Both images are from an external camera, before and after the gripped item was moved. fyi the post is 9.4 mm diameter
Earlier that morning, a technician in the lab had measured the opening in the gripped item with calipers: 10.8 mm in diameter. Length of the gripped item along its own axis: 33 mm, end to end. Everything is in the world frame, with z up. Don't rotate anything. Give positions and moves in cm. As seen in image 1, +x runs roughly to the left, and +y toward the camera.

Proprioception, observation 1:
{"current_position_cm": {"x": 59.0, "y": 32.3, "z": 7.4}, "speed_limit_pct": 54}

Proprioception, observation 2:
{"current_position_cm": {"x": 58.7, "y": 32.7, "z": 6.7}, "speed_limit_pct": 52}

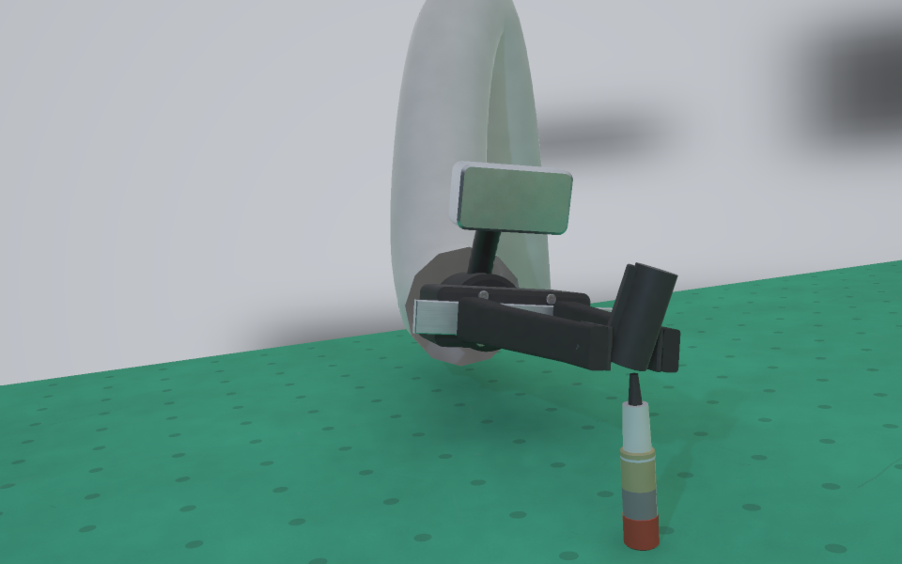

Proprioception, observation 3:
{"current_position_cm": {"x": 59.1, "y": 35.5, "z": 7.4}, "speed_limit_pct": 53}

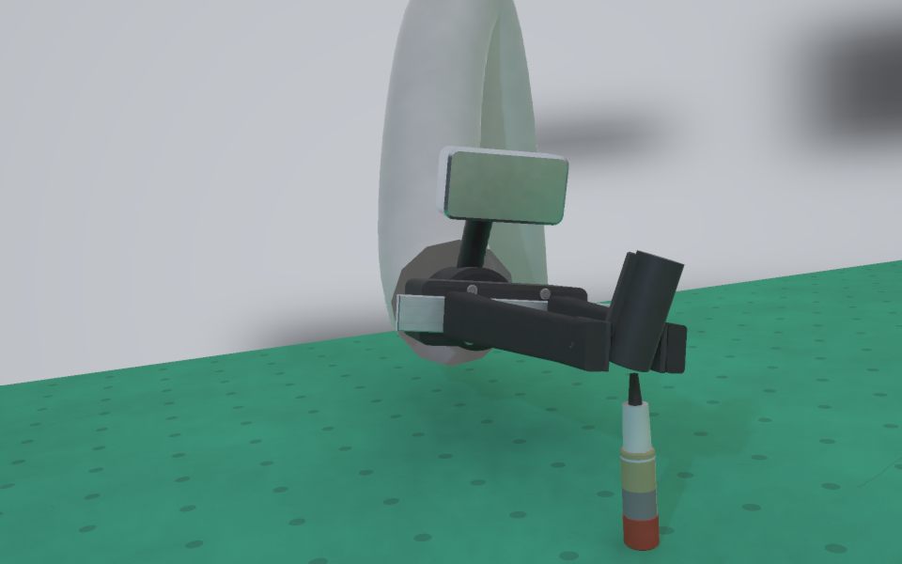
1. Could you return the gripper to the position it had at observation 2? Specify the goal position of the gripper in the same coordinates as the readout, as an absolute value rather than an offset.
{"x": 58.7, "y": 32.7, "z": 6.7}
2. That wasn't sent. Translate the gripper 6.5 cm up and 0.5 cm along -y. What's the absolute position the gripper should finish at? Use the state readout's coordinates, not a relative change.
{"x": 59.1, "y": 35.0, "z": 13.9}
